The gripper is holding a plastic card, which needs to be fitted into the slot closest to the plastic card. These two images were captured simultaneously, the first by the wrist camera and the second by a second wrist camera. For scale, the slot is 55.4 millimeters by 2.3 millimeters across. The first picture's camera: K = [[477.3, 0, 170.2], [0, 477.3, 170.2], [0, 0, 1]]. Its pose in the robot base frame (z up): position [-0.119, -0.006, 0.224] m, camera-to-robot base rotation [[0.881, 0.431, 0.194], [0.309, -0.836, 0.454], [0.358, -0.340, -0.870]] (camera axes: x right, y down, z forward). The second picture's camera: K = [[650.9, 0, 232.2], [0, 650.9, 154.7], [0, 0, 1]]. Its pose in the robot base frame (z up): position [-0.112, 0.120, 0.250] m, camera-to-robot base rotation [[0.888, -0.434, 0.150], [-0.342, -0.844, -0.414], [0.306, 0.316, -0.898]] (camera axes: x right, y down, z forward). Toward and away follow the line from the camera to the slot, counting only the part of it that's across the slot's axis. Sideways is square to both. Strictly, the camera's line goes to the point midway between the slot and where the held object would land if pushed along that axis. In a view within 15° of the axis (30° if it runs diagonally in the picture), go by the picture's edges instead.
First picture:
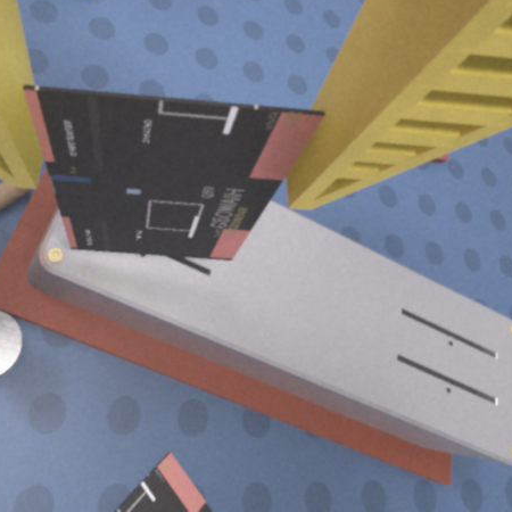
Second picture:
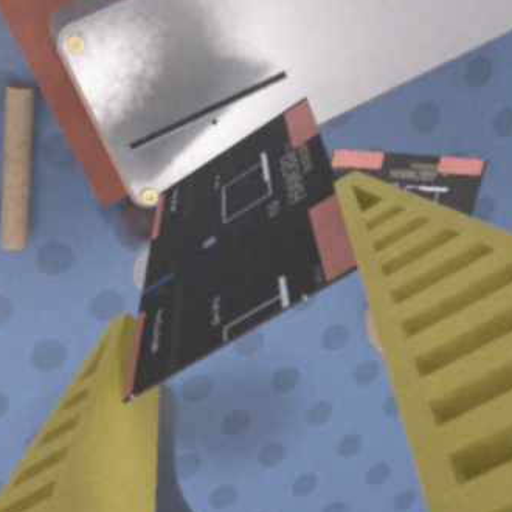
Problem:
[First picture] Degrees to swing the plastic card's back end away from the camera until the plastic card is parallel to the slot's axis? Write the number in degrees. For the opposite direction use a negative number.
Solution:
9

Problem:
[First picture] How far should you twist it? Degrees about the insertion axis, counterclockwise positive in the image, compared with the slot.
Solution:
-15

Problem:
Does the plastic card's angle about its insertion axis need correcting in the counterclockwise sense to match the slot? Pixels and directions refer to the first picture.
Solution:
No.

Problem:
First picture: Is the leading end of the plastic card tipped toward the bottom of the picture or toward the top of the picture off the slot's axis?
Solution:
Down

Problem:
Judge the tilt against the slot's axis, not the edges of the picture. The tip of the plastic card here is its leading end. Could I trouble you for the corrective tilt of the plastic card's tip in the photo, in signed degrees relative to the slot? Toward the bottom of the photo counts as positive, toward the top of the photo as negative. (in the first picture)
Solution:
-15°

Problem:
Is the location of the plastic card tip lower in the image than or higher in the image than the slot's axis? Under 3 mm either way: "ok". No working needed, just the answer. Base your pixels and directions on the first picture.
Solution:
Lower

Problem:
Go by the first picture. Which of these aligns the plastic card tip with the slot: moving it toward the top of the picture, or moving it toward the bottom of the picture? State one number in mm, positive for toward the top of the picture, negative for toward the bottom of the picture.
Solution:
4

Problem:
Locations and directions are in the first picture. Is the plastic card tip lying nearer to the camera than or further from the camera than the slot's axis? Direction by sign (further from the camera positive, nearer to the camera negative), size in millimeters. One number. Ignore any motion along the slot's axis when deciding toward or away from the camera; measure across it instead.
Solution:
-7

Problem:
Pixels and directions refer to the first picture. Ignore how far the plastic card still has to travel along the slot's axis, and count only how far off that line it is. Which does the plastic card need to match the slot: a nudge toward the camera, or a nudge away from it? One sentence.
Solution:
It needs a nudge away from the camera.

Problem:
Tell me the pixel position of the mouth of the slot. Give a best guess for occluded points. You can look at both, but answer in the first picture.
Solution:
(146,243)

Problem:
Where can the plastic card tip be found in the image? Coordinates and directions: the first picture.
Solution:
(152,254)

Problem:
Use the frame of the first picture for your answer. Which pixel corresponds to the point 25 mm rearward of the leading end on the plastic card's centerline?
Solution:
(156,226)

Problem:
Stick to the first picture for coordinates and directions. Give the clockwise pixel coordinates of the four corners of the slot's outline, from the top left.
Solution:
(79,210), (211,269), (209,275), (77,216)

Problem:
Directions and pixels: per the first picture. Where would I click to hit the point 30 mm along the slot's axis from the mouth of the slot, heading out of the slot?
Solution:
(176,224)

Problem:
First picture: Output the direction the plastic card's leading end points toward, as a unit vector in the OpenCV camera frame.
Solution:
[-0.08, 0.47, 0.88]

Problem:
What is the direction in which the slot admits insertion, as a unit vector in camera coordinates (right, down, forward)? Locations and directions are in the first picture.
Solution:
[-0.36, 0.34, 0.87]

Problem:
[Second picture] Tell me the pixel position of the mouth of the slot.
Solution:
(209,110)

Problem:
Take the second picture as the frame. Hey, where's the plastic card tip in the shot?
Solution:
(231,146)

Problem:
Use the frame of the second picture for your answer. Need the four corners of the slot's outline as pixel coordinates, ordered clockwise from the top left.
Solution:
(129,144), (284,71), (286,77), (132,150)

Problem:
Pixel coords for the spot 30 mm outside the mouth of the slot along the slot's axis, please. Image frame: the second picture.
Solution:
(239,137)

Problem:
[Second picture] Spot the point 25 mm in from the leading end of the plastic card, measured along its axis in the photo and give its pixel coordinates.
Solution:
(232,184)

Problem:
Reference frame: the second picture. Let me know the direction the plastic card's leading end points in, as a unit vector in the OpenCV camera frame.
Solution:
[-0.02, -0.41, 0.91]

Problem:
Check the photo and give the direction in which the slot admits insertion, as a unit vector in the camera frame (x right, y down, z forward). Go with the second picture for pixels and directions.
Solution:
[-0.31, -0.32, 0.90]

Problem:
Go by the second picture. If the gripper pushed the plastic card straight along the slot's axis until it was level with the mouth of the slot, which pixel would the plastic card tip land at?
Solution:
(216,131)

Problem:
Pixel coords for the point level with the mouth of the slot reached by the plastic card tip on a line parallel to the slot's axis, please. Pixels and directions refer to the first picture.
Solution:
(138,262)

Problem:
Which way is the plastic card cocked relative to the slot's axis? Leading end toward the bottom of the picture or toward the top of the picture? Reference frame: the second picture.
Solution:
Up

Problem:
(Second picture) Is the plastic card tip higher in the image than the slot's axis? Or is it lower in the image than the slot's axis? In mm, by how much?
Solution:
7 mm lower

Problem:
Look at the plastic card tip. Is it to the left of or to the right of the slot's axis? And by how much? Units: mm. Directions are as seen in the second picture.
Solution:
2 mm right

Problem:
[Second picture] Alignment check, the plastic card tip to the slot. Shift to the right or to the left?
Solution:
Left
